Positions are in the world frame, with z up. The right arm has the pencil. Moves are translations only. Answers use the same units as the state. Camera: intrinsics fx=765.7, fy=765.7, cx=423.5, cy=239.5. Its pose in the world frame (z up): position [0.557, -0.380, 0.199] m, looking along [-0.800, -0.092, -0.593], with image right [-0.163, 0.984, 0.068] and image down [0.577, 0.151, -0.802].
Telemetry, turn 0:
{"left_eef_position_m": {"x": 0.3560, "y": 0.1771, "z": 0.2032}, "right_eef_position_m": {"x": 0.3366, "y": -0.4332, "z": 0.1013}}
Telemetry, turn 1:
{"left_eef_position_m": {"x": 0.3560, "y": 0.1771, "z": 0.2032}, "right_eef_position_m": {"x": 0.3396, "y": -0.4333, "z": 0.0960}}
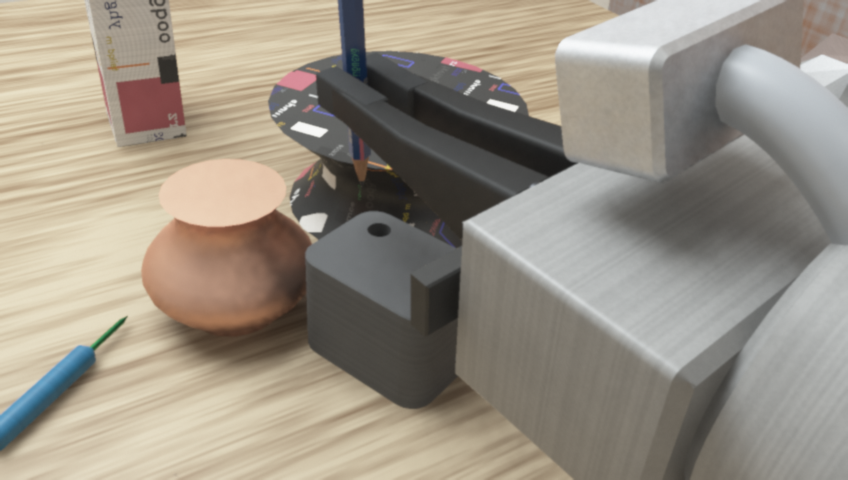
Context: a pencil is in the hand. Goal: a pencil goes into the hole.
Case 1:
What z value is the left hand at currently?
0.2032
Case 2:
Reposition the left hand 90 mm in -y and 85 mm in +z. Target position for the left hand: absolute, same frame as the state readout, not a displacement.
{"x": 0.3560, "y": 0.0871, "z": 0.2882}
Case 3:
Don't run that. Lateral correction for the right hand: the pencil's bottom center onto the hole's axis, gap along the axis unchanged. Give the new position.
{"x": 0.3469, "y": -0.4252, "z": 0.0960}
